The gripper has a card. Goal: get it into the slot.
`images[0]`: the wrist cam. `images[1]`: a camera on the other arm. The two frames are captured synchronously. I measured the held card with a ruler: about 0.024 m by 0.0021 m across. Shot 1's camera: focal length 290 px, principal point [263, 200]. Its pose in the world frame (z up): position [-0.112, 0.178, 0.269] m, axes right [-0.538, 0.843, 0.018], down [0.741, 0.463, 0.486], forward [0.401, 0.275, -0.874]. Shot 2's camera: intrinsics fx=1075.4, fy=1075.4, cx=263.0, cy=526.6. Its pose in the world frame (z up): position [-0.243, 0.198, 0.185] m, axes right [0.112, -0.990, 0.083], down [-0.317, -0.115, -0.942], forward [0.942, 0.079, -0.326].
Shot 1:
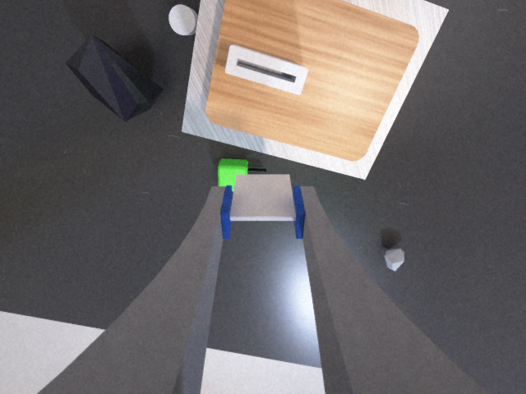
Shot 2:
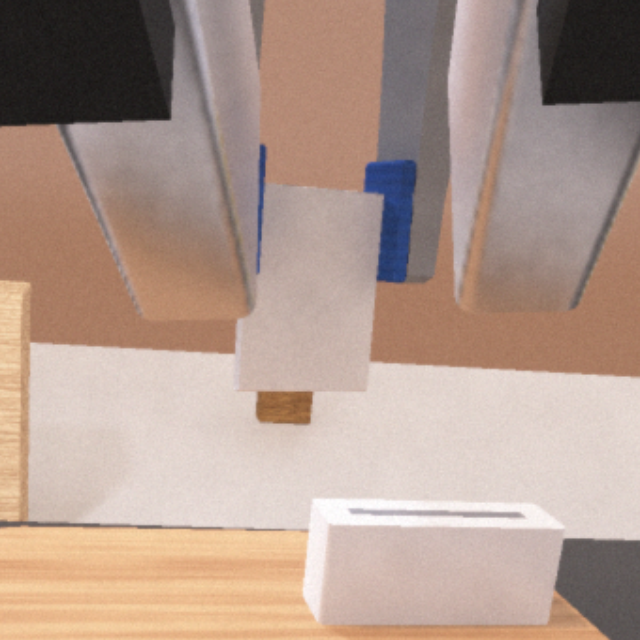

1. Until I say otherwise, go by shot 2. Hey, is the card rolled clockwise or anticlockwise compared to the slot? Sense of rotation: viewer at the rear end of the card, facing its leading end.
anticlockwise
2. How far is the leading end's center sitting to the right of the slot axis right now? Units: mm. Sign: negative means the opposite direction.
-21.9
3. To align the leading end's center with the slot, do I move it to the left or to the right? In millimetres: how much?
right, 21.9 mm
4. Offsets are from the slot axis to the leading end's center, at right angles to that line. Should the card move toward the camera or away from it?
toward
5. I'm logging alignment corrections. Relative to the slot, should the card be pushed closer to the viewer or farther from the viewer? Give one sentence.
It should be pushed closer to the viewer.
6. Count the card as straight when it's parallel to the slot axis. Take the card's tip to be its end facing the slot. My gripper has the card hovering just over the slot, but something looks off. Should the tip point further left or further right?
Further left.
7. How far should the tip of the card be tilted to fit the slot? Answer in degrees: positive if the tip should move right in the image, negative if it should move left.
-2°
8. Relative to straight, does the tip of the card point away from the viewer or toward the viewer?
toward
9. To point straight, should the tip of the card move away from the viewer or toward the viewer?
away
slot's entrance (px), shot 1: [266, 71]
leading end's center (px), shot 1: [262, 176]
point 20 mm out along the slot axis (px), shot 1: [268, 76]
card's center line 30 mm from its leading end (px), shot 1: [262, 215]
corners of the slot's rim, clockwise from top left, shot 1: [237, 58], [296, 76], [294, 83], [236, 65]
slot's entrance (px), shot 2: [438, 513]
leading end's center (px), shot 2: [301, 390]
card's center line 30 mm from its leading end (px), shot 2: [315, 201]
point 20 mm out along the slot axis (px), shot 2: [459, 364]
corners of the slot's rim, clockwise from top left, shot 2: [346, 508], [520, 512], [528, 518], [351, 514]
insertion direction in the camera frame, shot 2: [-0.08, 0.94, 0.33]
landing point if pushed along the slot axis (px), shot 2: [297, 430]
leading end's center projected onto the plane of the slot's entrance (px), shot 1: [262, 170]
